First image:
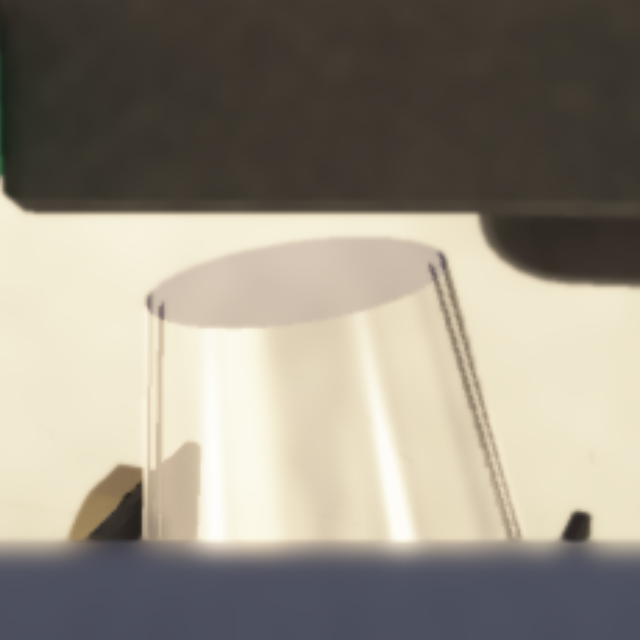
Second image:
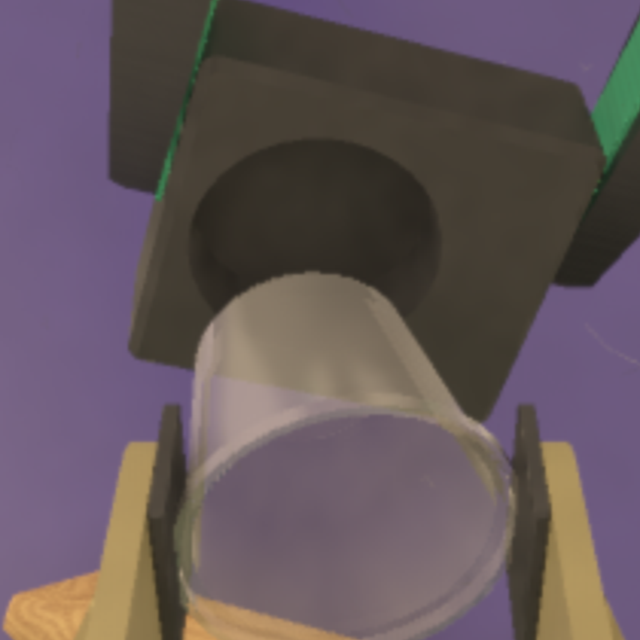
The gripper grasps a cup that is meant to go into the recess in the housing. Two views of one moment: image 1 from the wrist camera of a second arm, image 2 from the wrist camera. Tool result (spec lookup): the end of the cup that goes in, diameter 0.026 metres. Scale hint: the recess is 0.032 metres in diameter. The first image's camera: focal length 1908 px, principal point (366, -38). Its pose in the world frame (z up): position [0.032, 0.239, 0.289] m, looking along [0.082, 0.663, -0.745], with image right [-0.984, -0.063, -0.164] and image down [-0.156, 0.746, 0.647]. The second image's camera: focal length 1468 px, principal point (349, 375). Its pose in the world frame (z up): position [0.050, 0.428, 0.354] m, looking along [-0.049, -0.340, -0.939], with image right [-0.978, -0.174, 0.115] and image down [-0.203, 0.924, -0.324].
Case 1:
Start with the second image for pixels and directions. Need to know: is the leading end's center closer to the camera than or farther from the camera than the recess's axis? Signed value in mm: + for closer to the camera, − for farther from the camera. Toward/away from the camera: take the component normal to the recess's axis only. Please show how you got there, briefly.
The second image: leading end at (302, 361), recess at (315, 250)
The first image: leading end at (296, 279), recess at (293, 143)
Let g be the gap along the axis, d the offset away from the second image's camera, and s the offset to the right in the second image
s ≈ -2.4 mm
In the second image it looks 13.2 mm out along the axis: 0.56 g + 0.83 d + 0.01 s = 13.2
In the first image it looks 11.5 mm out along the axis: 0.97 g - 0.22 d + 0.08 s = 11.5
Solving: g = 13.6 mm, d = 6.8 mm
So: -6.8
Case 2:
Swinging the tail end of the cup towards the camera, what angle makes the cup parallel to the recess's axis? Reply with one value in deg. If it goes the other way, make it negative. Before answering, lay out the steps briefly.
If it were straight, the cup would be seen about 38° from end-on
It's seen about 40° from end-on
Its tail end leans 40 - 38 = 2° farther from the camera, so its leading end points closer to the camera
So: 2
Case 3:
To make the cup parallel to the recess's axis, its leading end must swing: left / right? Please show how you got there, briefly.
Leading end at (302, 361)
30 mm back along its center line: (347, 536)
If it were straight, that would be at (311, 537)
The difference has a component of 36.6 px right
At about 9.49 px/mm, that's 36.6 / 9.49 = 3.9 mm
Its tail end leans asin(3.9 / 30) = 7° that way, so its leading end points left
So: right
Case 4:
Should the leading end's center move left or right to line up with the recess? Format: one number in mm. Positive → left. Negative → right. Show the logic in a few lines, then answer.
Leading end at (302, 361), recess at (315, 250)
Gap along the axis ≈ 13.6 mm
Pushed straight in, it lands at (299, 295)
Its miss has a component of 18.6 px left
Scale that way ≈ 7.88 px/mm
Offset = 18.6 / 7.88 = 2.4 mm
So: -2.4
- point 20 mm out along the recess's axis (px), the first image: (294, 381)
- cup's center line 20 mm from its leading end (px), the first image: (326, 502)
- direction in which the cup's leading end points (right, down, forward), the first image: [-0.13, -0.99, -0.11]
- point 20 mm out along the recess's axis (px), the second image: (322, 348)
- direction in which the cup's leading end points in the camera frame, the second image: [-0.18, -0.62, 0.76]
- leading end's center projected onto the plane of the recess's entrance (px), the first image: (295, 123)
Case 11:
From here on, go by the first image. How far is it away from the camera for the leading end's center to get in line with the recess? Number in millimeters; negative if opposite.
-7.2
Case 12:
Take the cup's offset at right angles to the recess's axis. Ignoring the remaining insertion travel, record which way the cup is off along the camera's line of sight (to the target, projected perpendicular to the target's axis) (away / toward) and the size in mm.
Away, 7.2 mm
